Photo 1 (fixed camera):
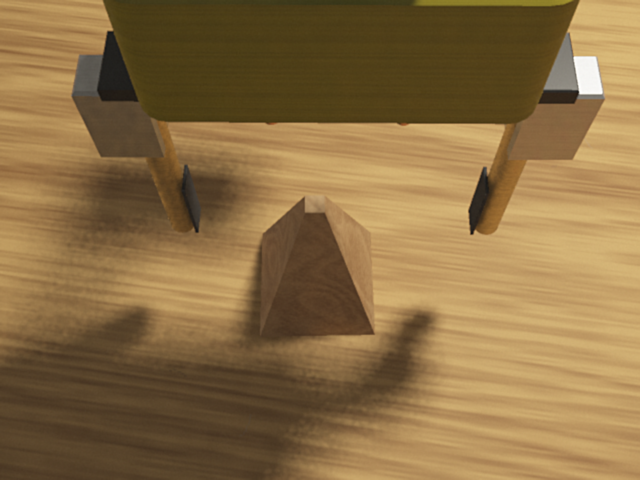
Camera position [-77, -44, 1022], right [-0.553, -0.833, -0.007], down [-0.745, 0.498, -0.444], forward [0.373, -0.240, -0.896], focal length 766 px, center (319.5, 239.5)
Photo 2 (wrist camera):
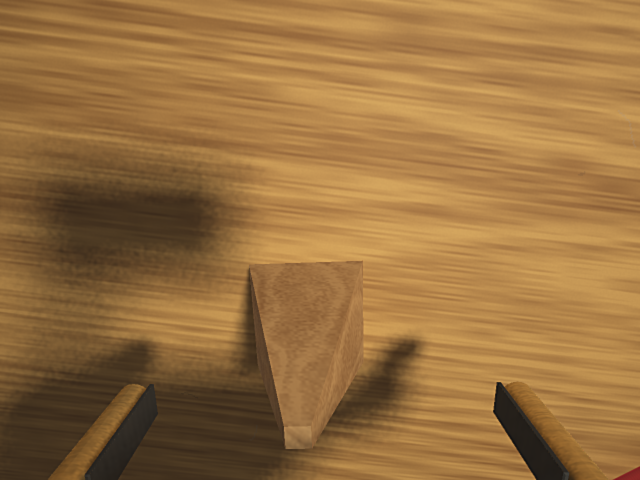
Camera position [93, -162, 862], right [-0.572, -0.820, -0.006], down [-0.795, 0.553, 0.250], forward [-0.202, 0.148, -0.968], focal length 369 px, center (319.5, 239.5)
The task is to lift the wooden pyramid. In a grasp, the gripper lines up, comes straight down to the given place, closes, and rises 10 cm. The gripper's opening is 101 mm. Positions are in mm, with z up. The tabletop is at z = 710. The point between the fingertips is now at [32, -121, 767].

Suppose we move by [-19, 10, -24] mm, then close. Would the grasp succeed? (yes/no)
no
